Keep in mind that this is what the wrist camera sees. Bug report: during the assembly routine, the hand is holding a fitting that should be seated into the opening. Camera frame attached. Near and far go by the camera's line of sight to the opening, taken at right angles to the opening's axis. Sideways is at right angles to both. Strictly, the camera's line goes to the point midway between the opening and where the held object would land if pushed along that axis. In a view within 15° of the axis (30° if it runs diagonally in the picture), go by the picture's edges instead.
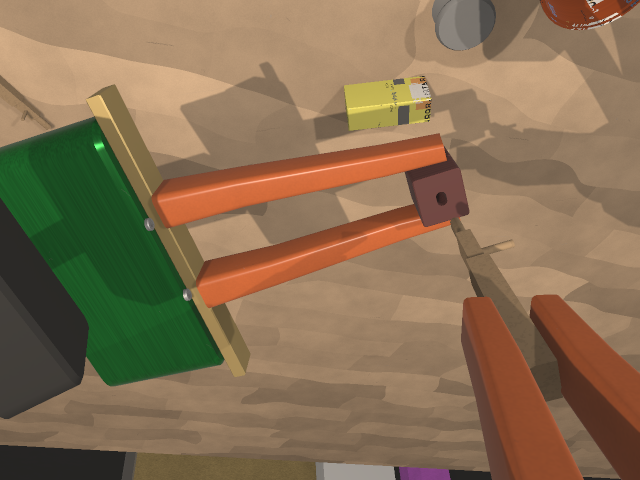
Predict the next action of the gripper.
It's lined up and straight, so slide it straight in.
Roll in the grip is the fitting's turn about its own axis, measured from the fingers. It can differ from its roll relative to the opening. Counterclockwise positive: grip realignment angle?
-16°
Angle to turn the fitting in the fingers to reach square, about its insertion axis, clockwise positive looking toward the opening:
+16°
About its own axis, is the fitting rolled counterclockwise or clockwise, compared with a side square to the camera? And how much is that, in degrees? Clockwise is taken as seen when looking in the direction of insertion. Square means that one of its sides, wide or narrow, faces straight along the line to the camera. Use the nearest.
clockwise, 13 deg
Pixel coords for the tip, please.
(455, 223)
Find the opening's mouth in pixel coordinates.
(441, 198)
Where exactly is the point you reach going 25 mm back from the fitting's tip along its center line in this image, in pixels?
(477, 265)
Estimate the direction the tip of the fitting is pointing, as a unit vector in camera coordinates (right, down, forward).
[-0.03, -0.48, 0.88]
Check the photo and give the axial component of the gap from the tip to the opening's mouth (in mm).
18.9 mm
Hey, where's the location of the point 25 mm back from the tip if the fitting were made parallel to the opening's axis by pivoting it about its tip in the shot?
(477, 265)
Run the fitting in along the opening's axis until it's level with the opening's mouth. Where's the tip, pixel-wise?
(442, 198)
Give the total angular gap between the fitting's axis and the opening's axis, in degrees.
0 deg
